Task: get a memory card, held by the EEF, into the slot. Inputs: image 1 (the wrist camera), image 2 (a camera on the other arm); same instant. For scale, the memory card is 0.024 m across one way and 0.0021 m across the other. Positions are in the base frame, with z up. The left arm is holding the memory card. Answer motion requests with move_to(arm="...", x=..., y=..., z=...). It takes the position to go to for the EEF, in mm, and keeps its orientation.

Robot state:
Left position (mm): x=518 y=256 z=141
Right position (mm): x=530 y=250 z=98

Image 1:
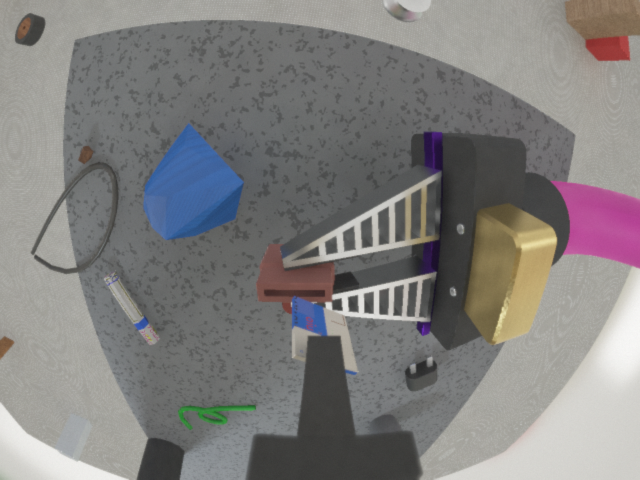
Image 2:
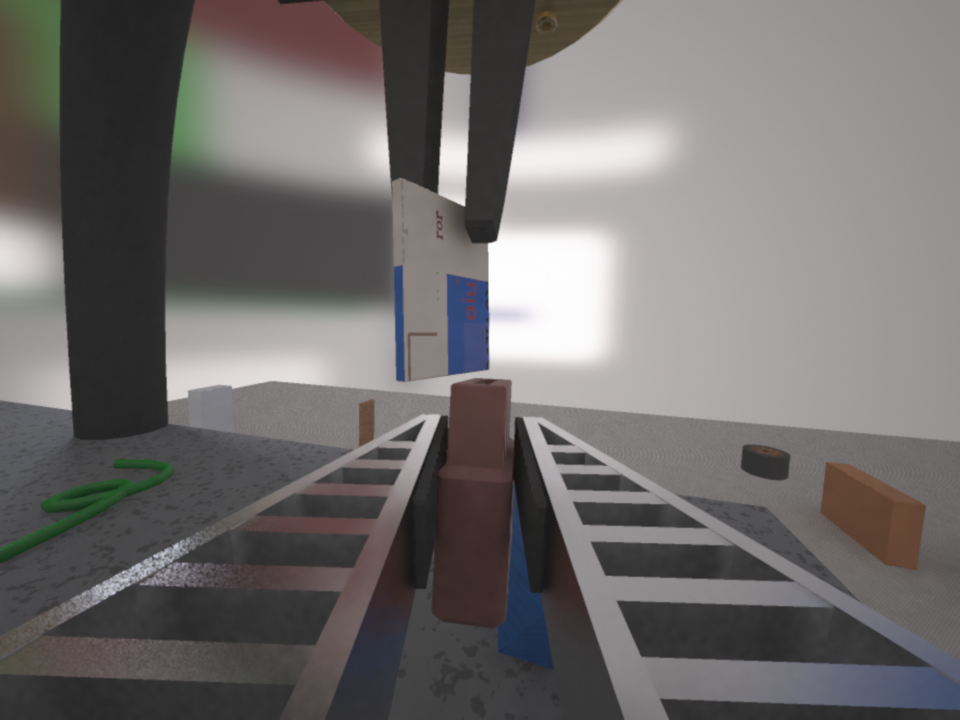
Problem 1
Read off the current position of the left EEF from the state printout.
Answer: x=518 y=256 z=141
